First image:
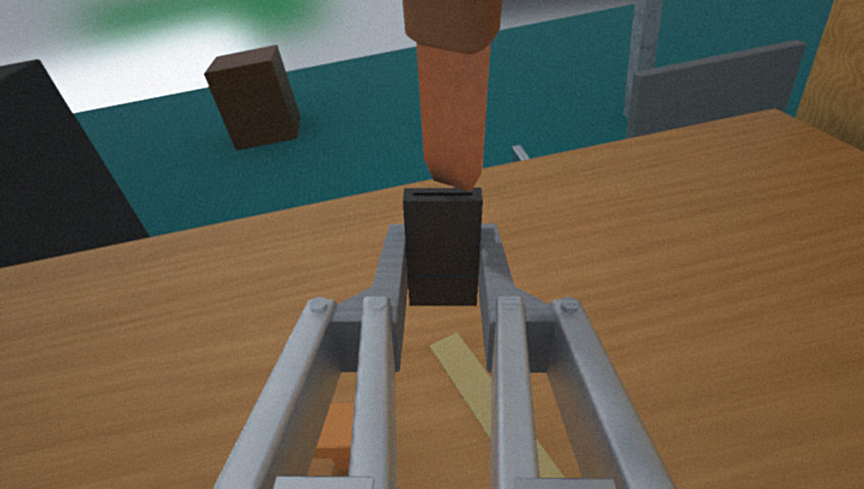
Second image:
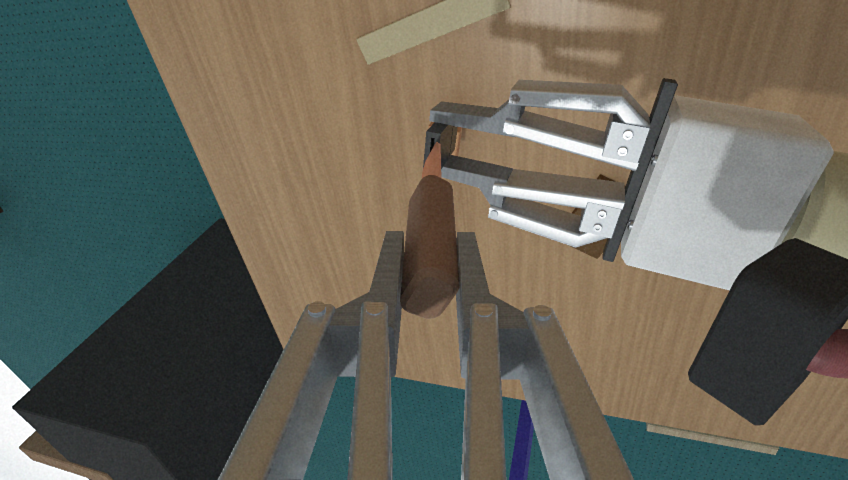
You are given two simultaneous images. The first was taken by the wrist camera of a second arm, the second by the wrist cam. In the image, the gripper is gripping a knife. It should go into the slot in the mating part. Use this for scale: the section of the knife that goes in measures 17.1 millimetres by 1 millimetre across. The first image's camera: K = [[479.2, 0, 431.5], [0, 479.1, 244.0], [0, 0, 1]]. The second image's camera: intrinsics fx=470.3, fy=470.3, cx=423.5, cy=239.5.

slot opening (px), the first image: (442, 194)
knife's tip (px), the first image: (452, 185)
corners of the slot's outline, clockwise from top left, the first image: (412, 192), (472, 192), (472, 195), (412, 196)
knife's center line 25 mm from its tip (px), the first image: (452, 116)
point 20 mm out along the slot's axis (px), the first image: (442, 131)
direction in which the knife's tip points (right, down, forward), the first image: [0.04, 0.60, 0.80]
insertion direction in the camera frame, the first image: [0.02, 0.79, 0.61]
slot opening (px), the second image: (431, 154)
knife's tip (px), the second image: (431, 151)
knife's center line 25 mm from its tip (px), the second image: (430, 173)
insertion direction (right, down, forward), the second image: [0.28, -0.49, 0.82]
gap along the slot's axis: 3.3 mm
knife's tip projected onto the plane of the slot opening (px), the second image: (433, 149)
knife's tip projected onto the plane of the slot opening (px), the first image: (452, 195)
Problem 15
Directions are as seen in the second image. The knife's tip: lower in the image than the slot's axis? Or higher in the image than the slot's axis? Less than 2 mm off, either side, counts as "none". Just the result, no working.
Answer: higher
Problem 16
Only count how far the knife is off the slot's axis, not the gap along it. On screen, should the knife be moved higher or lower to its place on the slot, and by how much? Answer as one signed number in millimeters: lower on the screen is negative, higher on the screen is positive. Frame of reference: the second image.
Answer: -2.9 mm
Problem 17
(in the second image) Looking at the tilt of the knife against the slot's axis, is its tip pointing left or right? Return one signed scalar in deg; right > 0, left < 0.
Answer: -15
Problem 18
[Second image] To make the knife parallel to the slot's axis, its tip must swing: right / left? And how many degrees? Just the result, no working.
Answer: 15° right
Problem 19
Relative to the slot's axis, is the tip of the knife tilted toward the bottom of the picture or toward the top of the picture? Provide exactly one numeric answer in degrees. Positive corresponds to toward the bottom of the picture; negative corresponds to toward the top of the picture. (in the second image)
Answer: -2
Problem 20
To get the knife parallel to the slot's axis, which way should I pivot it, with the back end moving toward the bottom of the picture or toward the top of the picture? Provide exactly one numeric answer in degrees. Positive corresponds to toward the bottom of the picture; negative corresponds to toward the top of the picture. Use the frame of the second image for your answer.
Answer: -2
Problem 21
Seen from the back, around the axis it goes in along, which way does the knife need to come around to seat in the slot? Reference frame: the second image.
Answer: Counterclockwise
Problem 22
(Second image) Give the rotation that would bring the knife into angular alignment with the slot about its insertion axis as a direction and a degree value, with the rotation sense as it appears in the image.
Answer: anticlockwise 23 deg
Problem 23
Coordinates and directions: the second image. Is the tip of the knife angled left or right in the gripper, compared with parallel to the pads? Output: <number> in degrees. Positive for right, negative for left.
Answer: 0
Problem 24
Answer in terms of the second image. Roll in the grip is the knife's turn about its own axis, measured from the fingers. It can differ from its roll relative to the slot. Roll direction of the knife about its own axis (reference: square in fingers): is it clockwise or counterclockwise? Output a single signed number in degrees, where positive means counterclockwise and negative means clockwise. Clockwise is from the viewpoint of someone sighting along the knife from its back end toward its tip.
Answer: -27
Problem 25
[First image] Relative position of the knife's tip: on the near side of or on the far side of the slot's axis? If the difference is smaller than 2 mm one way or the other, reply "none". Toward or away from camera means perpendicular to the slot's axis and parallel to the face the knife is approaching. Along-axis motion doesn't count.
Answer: none
